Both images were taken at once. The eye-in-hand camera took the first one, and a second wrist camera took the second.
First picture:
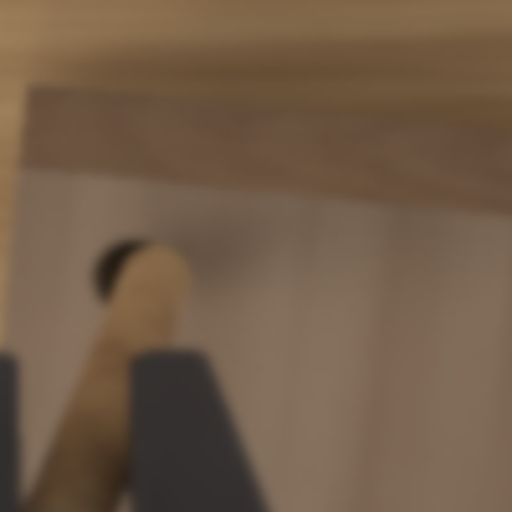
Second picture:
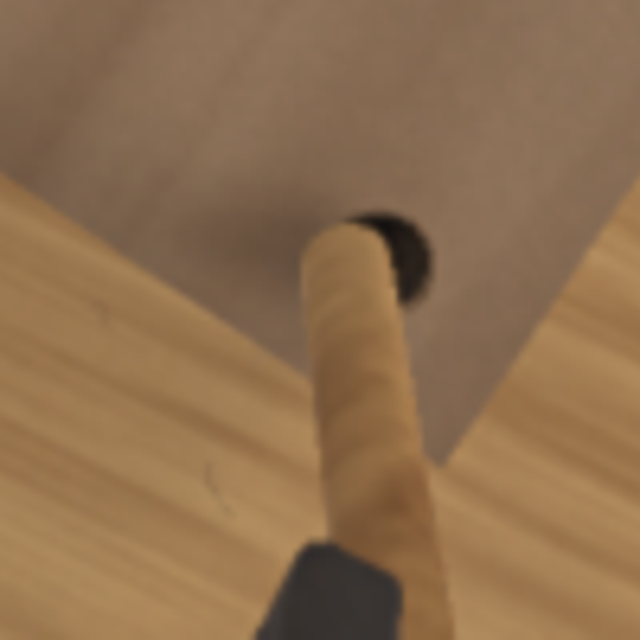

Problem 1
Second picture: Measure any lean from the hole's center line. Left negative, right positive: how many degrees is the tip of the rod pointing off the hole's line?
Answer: -8.4°
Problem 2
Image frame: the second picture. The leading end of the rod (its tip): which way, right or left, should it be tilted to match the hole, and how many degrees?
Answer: Right, 8.4°
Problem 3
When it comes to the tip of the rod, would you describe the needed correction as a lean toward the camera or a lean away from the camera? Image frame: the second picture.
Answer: Away
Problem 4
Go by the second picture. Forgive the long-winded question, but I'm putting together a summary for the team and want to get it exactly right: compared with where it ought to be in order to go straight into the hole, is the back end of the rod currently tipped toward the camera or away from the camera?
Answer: Away
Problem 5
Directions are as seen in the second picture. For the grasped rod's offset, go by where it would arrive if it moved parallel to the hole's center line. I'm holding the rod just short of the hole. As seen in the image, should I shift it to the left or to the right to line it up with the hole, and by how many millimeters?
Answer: To the right, 2 mm
